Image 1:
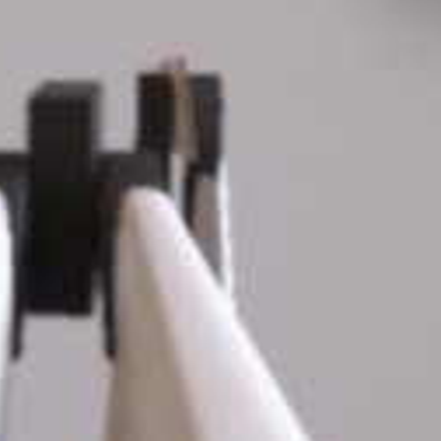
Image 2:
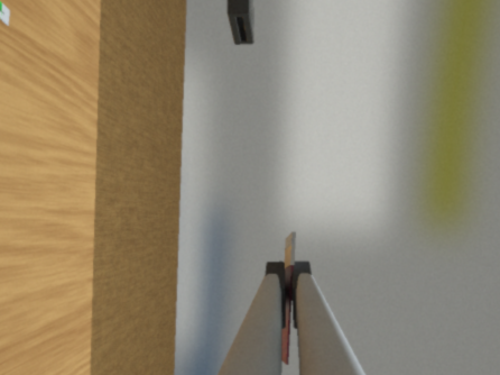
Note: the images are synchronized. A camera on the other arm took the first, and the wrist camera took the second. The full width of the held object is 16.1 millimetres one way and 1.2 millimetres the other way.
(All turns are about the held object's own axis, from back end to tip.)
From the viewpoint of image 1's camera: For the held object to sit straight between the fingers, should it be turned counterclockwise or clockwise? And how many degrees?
clockwise, 7.5°
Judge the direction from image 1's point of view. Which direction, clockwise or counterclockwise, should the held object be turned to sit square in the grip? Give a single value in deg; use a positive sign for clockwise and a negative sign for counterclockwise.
7.5
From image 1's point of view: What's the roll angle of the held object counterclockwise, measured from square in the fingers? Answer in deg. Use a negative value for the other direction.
7.5
